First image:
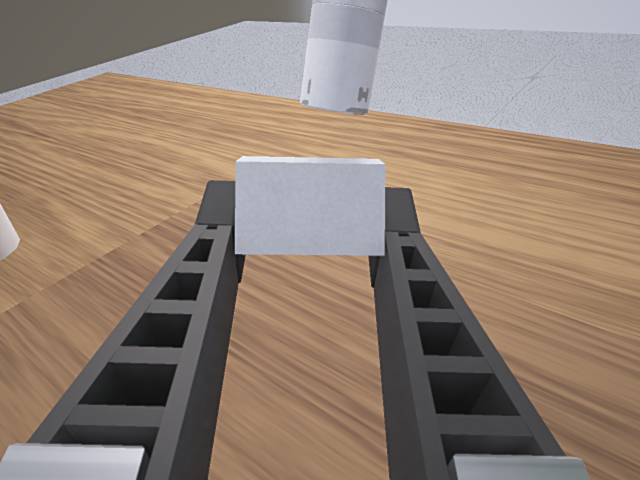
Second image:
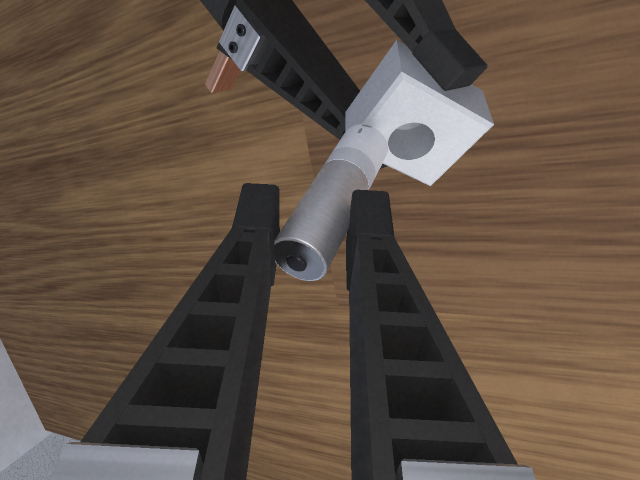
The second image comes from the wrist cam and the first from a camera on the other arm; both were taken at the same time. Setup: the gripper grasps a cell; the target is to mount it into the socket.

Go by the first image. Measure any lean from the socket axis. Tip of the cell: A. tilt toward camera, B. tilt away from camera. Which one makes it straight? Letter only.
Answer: A
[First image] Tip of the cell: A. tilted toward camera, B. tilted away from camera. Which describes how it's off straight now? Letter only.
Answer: B
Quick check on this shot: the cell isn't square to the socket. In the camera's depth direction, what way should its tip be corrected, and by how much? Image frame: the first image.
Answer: Toward the camera, 19°
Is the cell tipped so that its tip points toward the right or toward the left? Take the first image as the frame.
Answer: Its tip points toward the left.
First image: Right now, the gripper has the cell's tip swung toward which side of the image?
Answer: Left
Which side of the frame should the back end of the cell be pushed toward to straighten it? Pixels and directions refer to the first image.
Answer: Left
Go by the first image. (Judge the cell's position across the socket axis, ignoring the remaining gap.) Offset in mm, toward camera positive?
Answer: 16.5 mm
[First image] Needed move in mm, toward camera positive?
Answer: -16.5 mm
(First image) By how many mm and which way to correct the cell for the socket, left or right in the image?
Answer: 3.2 mm left
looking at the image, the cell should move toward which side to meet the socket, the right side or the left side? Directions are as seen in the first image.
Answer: the left side
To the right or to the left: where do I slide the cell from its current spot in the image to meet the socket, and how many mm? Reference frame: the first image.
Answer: To the left, 3.2 mm
